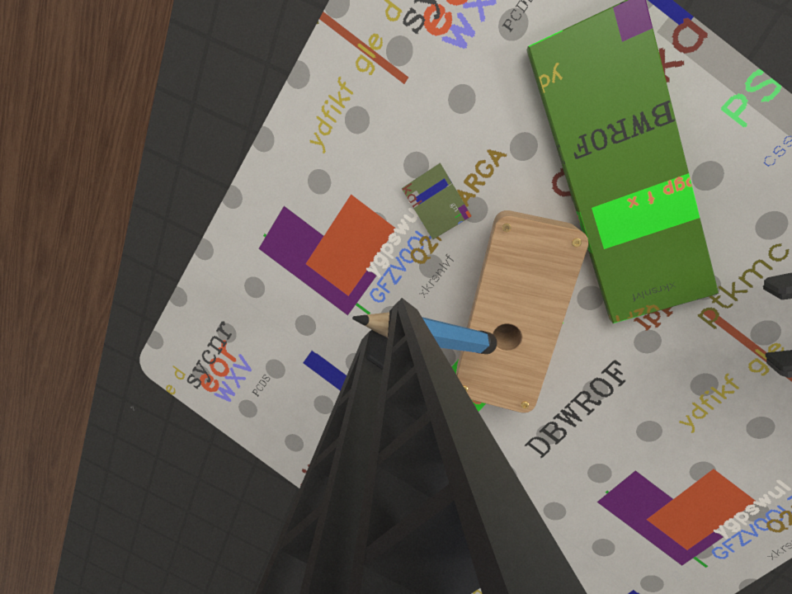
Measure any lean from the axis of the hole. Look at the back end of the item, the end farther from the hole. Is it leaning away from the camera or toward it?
Toward it

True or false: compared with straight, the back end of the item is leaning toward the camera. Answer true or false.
true

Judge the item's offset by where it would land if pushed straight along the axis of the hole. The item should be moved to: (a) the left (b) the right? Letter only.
b

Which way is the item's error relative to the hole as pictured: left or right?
Left

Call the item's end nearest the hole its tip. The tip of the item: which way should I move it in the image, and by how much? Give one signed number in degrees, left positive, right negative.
20°

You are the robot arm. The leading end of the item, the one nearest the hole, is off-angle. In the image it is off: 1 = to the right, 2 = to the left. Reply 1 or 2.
1

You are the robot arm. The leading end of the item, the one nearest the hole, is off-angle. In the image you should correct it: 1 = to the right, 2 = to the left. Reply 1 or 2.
2

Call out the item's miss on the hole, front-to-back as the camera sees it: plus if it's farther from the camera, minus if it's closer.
-5.9 mm

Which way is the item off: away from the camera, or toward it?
toward
